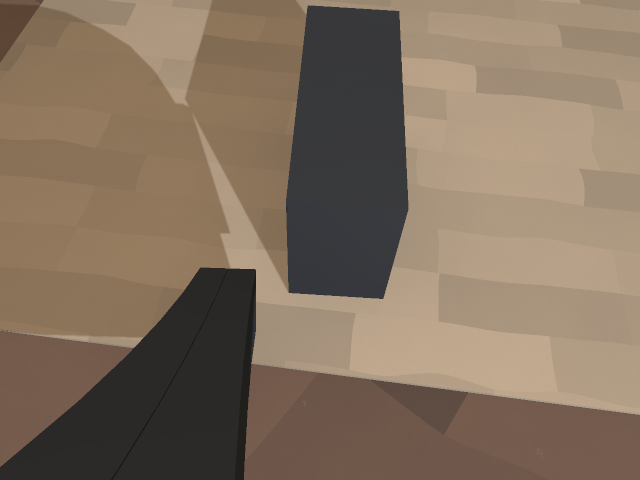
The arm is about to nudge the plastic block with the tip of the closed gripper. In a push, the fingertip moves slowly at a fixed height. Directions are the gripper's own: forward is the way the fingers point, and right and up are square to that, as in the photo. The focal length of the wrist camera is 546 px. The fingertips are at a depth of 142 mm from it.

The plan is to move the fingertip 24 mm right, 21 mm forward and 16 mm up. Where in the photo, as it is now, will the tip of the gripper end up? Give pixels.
[323, 218]

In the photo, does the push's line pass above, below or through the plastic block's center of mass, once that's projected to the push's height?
Below it

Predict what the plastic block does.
It slides, and turns counterclockwise by about 20° (seen from above).
